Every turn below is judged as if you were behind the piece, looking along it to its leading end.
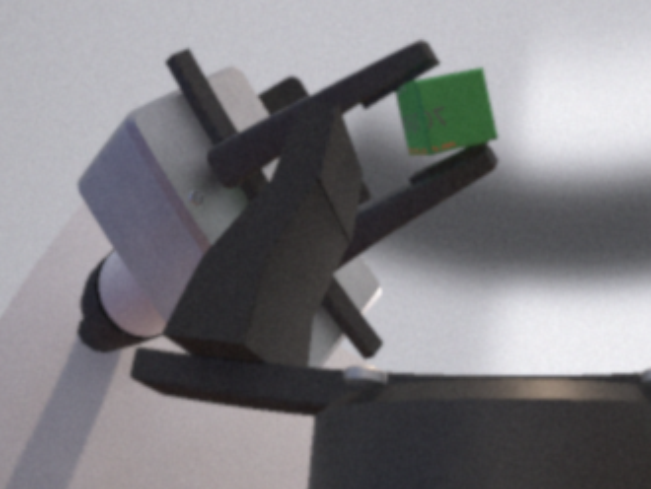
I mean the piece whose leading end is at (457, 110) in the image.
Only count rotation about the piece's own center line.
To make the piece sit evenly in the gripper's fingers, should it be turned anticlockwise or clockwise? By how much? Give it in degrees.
Clockwise, 20°
